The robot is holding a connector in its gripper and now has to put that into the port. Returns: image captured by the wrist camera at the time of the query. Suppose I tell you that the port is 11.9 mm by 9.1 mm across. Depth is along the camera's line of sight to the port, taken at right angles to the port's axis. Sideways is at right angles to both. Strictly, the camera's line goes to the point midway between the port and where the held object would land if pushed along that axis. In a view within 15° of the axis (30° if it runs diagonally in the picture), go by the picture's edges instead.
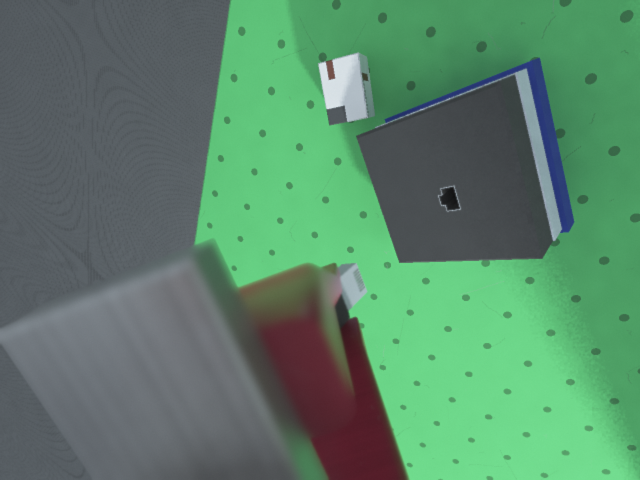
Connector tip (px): (355, 277)
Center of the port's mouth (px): (450, 198)
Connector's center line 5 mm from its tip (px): (347, 284)
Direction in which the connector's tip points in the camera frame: [0.59, -0.42, 0.69]
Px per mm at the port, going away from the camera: 1.8
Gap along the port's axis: 79.6 mm
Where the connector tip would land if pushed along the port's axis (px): (450, 200)
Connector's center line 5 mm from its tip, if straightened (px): (346, 284)
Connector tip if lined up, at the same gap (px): (355, 275)
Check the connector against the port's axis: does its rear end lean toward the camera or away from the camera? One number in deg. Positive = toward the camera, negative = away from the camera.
+4
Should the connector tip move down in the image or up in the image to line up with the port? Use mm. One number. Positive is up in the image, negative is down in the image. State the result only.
+0.4
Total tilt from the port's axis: 5°
